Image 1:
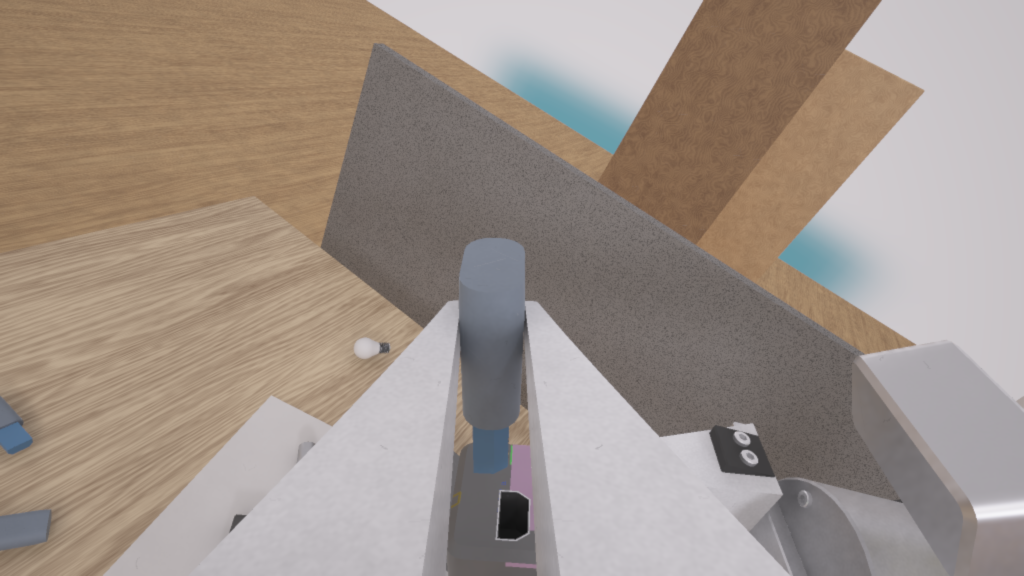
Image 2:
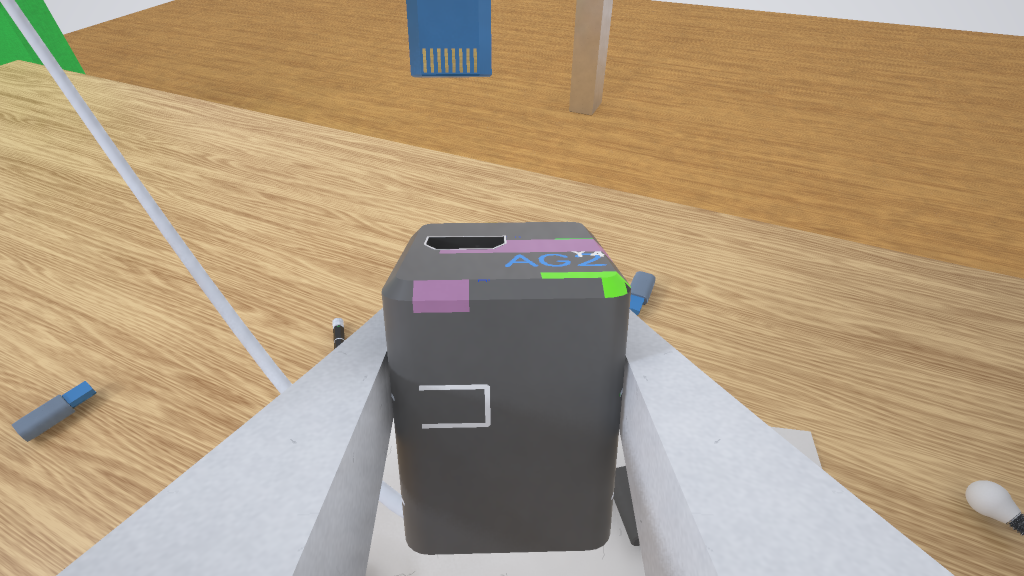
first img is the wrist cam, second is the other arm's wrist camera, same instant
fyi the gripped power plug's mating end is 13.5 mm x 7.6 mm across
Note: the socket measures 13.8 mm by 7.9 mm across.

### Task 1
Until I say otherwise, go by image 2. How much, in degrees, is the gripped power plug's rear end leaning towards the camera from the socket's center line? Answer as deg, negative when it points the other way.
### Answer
0

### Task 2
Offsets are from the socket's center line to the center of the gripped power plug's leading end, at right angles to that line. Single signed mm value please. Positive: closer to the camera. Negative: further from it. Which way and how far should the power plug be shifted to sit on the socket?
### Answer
5.8

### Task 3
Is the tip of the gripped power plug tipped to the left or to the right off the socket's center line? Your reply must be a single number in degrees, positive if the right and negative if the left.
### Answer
0
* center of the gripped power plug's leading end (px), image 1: (492, 450)
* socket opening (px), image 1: (513, 514)
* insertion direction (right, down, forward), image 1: [-0.02, 0.84, 0.55]
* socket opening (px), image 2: (465, 242)
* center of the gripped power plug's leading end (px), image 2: (451, 76)
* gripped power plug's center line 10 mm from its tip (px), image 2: (449, 9)
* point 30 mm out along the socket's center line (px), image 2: (459, 57)
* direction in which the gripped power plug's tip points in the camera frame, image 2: [0.01, 0.94, 0.35]
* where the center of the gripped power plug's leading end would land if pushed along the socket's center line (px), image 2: (458, 234)
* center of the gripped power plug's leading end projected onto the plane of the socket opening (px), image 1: (491, 519)

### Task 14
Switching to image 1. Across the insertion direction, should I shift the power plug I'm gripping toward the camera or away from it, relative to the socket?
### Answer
I should shift it away from the camera.

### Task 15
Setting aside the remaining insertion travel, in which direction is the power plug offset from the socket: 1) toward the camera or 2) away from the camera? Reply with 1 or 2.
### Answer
1
